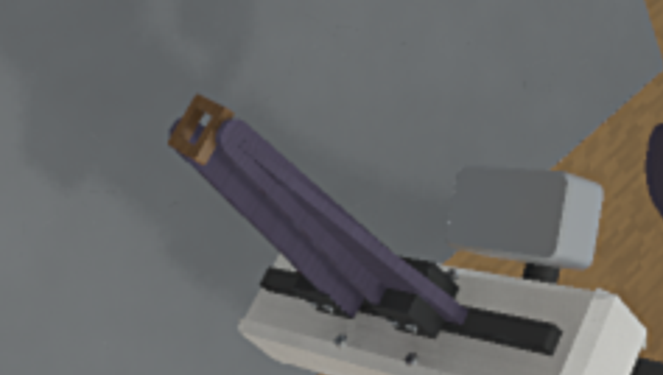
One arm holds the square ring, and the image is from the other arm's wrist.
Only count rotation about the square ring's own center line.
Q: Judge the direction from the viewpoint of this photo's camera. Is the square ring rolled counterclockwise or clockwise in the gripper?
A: Clockwise
